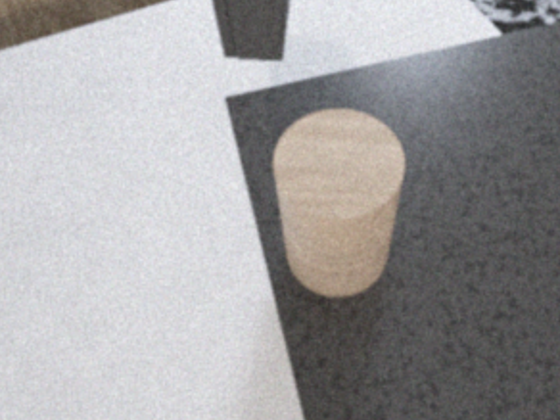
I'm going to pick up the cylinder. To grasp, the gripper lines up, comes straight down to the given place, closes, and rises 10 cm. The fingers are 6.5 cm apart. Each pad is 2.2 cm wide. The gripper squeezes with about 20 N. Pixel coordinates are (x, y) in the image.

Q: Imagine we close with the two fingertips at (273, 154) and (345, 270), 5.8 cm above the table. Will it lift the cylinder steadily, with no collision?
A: Yes.
